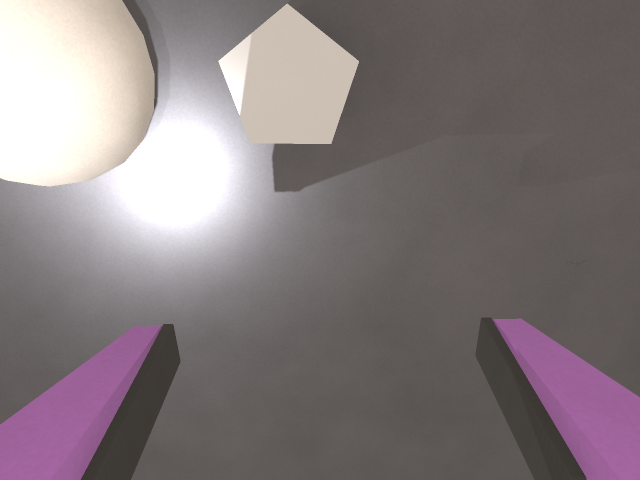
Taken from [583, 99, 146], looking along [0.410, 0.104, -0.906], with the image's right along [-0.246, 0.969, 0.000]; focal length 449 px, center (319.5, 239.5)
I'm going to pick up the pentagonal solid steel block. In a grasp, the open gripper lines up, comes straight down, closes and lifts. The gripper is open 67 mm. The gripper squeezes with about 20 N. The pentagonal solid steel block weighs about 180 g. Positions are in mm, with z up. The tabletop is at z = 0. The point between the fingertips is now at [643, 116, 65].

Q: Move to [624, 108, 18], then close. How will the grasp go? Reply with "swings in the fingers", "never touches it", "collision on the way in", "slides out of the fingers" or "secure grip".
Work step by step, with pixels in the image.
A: Open fingertips: [202, 190] and [427, 185]
Their height above the table: 18 mm
Way in: clear.
Between the pads: nothing. They close 10 mm to the side of it.
Answer: never touches it

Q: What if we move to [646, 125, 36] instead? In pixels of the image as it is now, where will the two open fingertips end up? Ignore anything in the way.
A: [236, 294] and [471, 289]

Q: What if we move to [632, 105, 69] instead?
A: [123, 300] and [454, 293]
